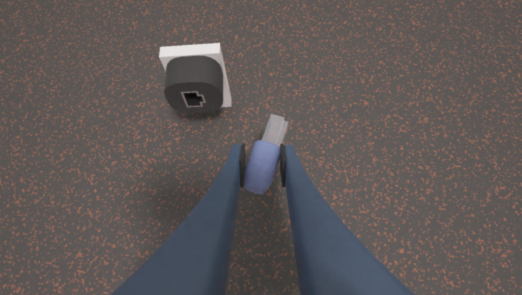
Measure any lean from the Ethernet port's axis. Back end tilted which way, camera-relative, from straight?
Away from the camera.
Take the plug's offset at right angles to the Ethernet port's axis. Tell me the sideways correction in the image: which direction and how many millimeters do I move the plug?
Left, 43.6 mm
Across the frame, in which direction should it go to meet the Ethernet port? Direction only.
left
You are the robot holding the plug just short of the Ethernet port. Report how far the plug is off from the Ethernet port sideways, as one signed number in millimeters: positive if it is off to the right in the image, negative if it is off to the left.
+43.6 mm
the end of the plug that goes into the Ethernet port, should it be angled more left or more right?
left
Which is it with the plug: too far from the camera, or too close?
Too close to the camera, 11.7 mm.
